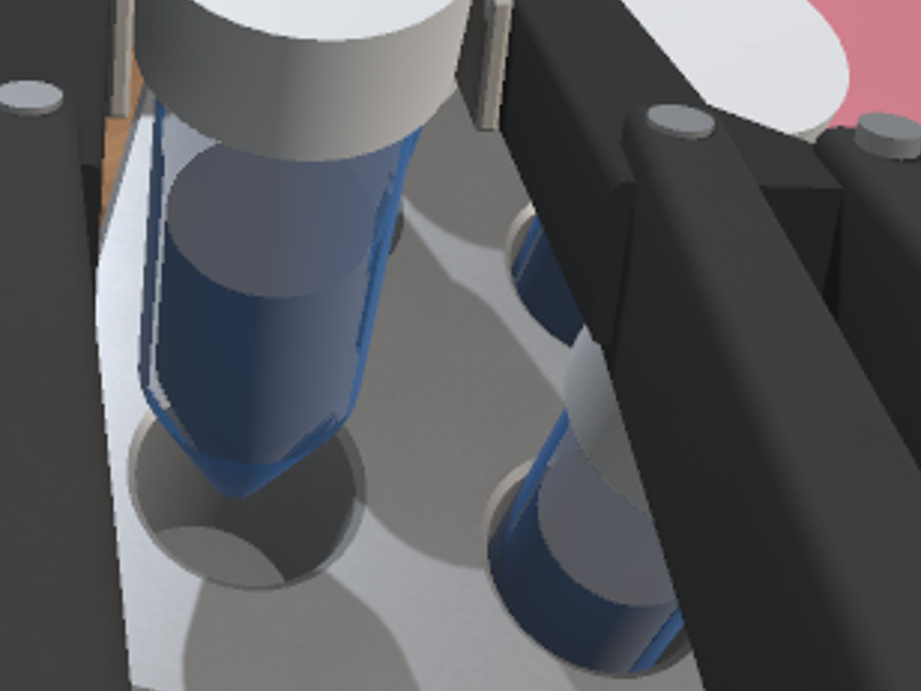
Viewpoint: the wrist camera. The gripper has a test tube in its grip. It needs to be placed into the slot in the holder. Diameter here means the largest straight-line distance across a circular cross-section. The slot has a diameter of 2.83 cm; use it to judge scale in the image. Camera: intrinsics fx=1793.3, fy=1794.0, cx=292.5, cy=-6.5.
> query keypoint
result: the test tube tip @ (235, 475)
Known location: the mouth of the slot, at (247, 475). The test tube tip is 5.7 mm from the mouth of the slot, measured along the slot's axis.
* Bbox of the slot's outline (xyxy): [136, 379, 357, 580]
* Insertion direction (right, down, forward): [-0.19, 0.69, 0.70]
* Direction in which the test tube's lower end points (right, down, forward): [-0.10, 0.73, 0.68]
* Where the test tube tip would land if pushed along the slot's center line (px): (227, 498)
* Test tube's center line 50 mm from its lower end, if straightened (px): (317, 230)
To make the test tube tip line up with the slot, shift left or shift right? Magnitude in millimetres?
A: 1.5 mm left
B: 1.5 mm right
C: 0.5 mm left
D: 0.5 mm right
B
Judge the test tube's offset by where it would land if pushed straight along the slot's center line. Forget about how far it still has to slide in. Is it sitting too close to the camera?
Yes
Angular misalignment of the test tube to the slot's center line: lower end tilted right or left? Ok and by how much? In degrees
Right, 6°
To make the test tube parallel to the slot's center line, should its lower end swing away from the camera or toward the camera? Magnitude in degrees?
Away, 1°
